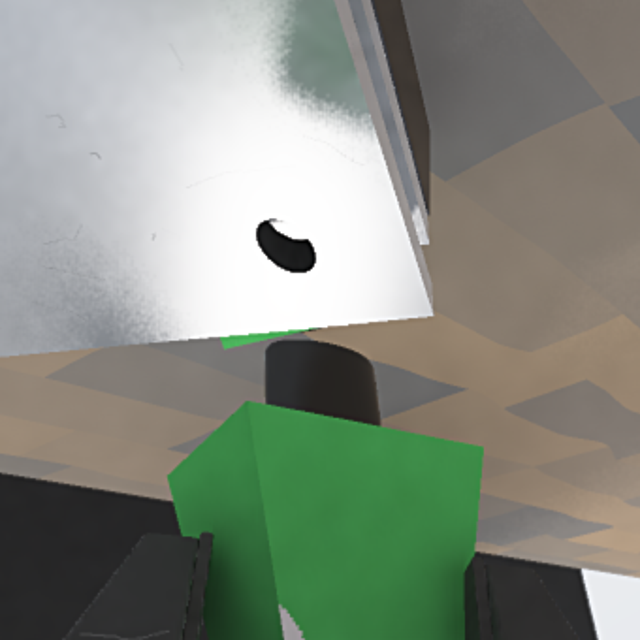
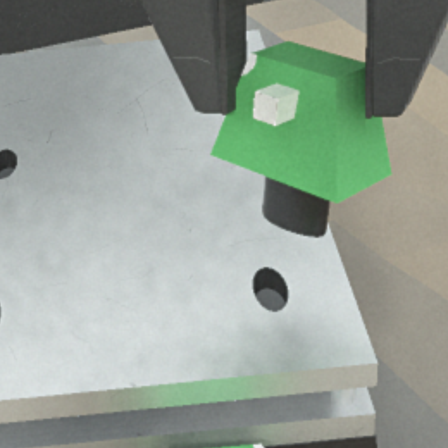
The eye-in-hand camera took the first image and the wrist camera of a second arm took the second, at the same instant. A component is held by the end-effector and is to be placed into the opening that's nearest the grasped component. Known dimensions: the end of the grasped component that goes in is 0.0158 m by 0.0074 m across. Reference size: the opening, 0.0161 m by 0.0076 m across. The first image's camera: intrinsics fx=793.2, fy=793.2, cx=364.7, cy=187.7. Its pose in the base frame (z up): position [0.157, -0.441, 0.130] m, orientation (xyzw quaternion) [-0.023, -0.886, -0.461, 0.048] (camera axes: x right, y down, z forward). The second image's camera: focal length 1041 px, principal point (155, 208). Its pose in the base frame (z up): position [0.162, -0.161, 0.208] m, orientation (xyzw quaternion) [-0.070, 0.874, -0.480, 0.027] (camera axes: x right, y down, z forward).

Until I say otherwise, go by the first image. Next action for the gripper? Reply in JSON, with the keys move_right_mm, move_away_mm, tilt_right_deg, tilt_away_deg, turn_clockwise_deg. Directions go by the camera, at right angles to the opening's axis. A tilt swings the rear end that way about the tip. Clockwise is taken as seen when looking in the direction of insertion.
{"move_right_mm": -5.0, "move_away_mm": 1.2, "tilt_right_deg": -5, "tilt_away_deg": 8, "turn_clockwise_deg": 44}

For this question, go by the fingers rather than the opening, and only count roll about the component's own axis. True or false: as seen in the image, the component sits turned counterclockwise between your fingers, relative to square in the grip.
False

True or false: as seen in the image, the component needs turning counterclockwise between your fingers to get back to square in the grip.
True

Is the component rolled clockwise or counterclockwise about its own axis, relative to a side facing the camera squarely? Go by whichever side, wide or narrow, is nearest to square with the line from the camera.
Clockwise

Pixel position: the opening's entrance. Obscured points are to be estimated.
(286, 247)

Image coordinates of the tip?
(320, 357)

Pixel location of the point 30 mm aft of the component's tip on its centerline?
(340, 616)

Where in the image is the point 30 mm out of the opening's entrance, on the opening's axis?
(275, 467)

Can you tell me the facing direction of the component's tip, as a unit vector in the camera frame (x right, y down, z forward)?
[-0.11, -0.74, 0.66]

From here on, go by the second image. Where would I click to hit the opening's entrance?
(270, 288)

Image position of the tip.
(293, 224)

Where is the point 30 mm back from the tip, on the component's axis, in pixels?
(307, 88)

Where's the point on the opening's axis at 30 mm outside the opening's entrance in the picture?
(267, 170)

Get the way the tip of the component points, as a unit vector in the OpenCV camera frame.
[-0.04, 0.90, 0.44]

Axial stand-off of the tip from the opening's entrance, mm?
16.5 mm

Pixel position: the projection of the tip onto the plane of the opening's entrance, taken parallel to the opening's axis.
(293, 287)

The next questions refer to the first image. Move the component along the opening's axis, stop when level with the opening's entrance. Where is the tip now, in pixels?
(322, 244)
